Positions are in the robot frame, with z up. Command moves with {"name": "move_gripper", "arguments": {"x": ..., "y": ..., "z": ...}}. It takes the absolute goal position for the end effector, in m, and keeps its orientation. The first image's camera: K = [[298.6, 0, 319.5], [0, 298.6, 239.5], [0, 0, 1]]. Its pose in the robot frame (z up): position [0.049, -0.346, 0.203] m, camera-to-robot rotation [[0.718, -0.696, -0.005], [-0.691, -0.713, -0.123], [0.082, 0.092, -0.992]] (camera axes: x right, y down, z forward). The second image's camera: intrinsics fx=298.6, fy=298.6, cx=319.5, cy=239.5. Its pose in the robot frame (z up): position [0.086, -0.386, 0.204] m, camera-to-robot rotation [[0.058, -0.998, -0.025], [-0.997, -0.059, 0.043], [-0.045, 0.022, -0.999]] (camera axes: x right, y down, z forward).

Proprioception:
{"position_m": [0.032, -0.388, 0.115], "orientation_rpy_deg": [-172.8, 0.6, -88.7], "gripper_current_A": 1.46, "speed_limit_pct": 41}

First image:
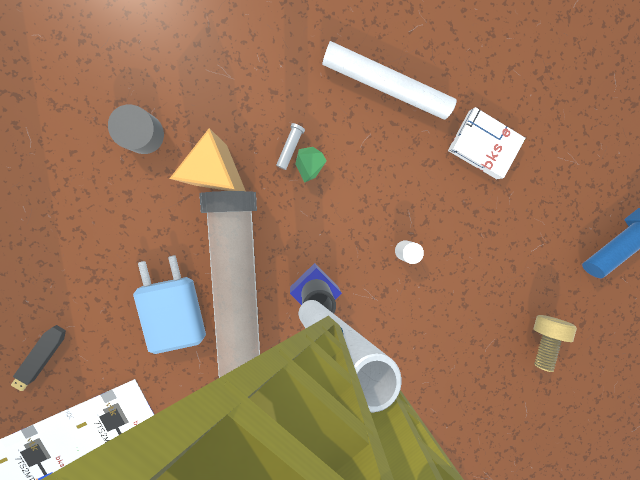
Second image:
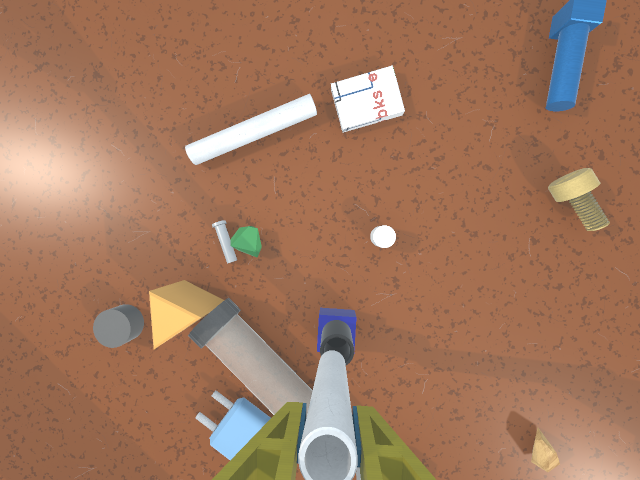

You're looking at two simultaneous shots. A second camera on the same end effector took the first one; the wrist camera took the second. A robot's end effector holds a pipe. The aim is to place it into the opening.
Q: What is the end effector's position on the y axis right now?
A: -0.388 m
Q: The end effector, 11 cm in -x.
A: {"name": "move_gripper", "arguments": {"x": -0.078, "y": -0.388, "z": 0.115}}
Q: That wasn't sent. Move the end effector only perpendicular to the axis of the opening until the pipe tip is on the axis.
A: {"name": "move_gripper", "arguments": {"x": 0.036, "y": -0.390, "z": 0.115}}
